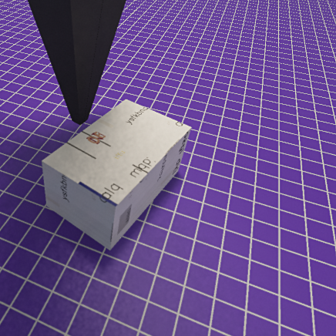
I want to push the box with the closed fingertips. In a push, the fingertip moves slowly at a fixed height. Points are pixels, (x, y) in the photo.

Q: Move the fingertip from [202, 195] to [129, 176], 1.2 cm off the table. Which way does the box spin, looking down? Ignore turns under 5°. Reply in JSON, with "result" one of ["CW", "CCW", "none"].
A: {"result": "none"}

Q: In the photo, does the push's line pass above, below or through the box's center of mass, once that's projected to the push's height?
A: Through it

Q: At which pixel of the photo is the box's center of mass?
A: [118, 166]

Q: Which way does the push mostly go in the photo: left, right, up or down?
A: left
